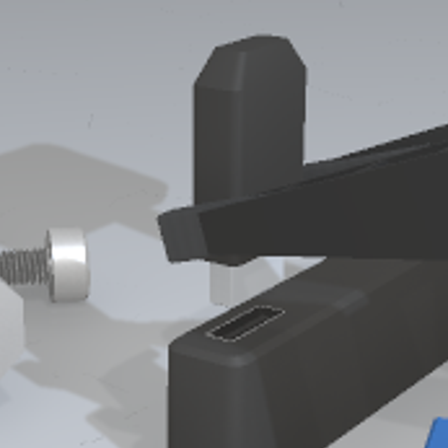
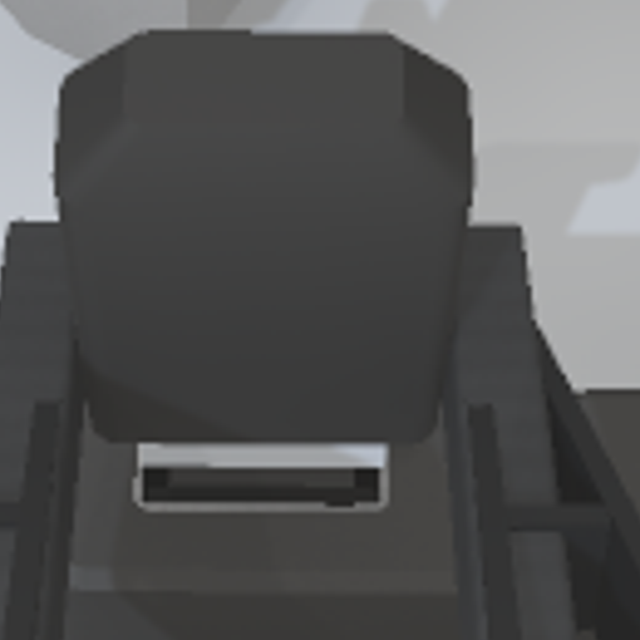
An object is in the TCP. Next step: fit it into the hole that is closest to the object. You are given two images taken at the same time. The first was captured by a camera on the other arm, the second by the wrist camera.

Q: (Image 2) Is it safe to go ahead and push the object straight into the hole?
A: Yes. It's lined up and straight, so guide it straight in.
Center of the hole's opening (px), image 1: (246, 322)
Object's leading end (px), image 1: (247, 291)
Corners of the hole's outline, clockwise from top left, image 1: (206, 334), (259, 305), (284, 311), (231, 341)
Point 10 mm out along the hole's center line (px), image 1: (247, 274)
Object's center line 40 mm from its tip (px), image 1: (251, 87)
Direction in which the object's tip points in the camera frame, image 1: [-0.01, 0.92, 0.39]
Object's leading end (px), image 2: (264, 438)
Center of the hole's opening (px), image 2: (261, 473)
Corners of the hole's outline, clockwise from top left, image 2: (142, 439), (381, 441), (382, 506), (140, 504)
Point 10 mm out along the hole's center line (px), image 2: (262, 418)
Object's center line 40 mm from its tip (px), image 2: (264, 154)
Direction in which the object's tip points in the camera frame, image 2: [0.01, 0.63, 0.78]
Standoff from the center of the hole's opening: 6.4 mm
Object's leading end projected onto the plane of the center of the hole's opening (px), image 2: (263, 472)
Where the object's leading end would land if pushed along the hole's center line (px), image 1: (246, 322)

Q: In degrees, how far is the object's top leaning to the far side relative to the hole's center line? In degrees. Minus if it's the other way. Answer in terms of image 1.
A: 0
